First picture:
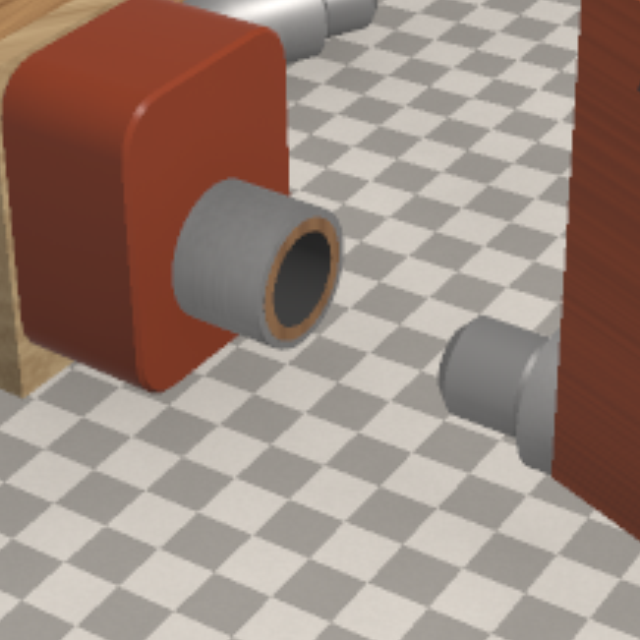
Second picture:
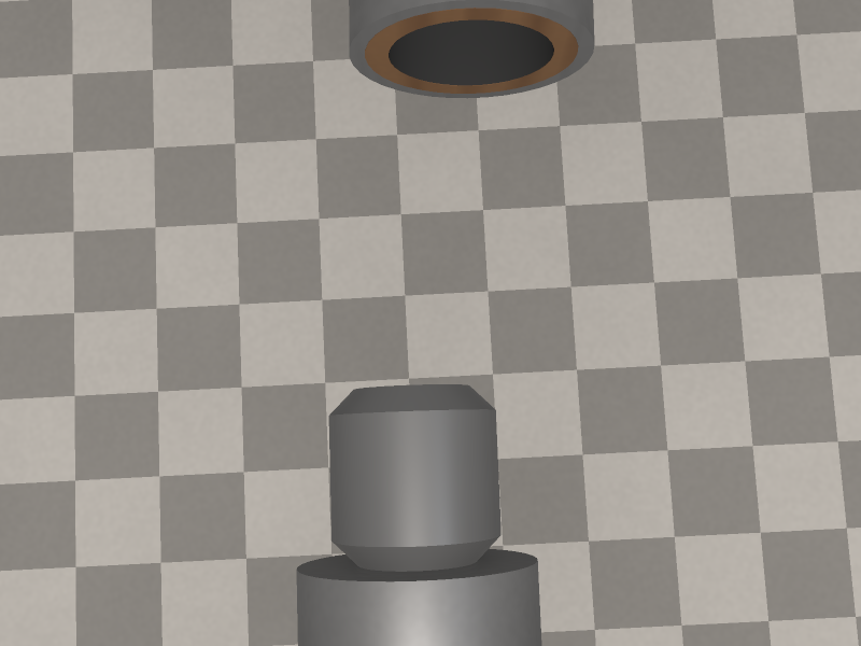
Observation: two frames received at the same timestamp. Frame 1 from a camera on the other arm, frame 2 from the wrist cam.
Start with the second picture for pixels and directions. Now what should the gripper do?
Shift the gripped plug 5.3 mm to the right. Then push it straight in.
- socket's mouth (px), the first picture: (302, 279)
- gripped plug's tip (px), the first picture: (456, 360)
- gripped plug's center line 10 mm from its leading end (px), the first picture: (524, 384)
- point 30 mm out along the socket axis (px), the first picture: (488, 346)
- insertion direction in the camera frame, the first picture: [-0.78, -0.24, 0.57]
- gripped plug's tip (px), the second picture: (411, 387)
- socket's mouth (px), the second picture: (471, 55)
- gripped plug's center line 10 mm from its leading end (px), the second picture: (415, 511)
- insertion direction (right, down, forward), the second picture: [-0.01, -0.99, 0.12]
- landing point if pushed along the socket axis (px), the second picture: (408, 55)
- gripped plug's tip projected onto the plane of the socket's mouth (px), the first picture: (280, 295)
